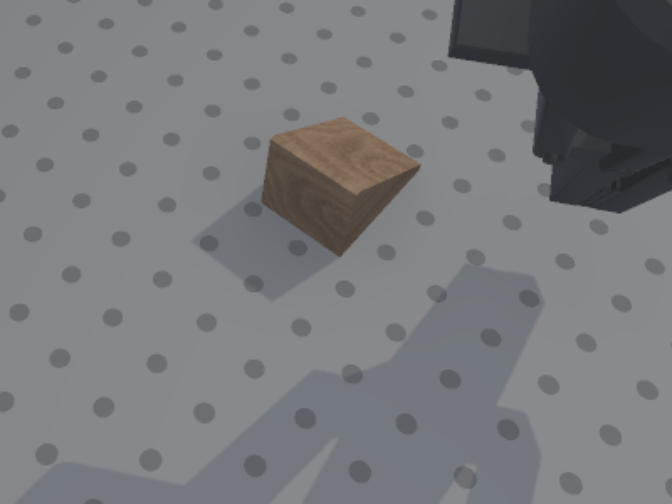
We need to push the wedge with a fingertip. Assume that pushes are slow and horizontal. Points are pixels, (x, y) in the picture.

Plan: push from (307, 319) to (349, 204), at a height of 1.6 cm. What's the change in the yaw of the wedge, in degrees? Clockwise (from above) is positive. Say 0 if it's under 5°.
-17
